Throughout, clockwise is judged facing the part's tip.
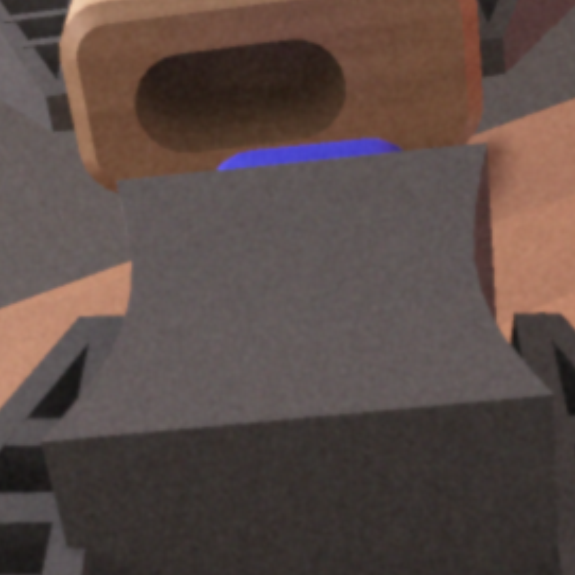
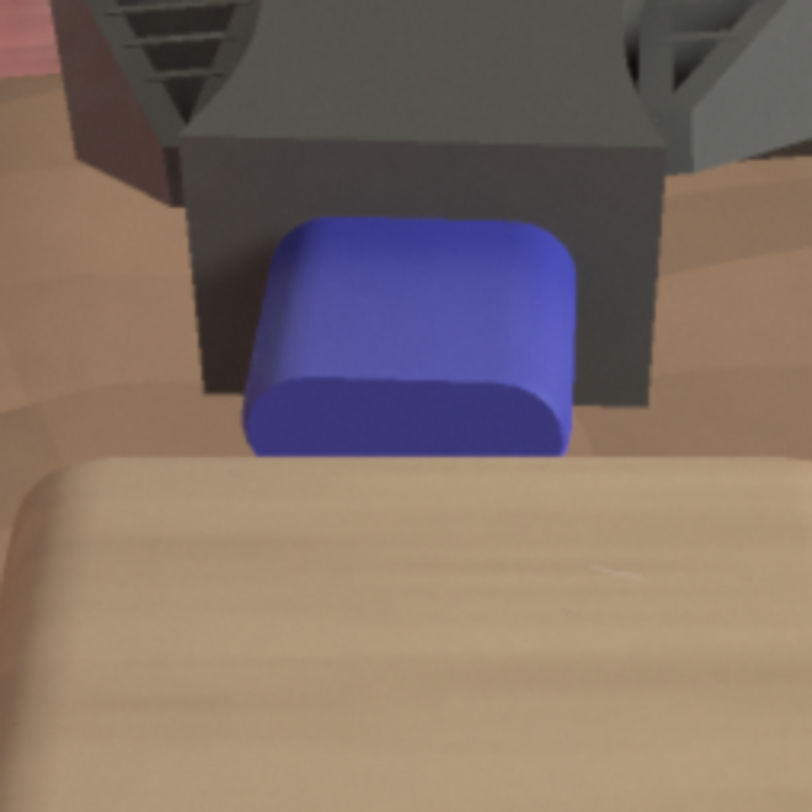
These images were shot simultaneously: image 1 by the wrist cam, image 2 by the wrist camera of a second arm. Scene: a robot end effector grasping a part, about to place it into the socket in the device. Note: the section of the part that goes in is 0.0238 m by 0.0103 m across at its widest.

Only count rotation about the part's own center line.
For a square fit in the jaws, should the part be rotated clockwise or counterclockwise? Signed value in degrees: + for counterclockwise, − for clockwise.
6
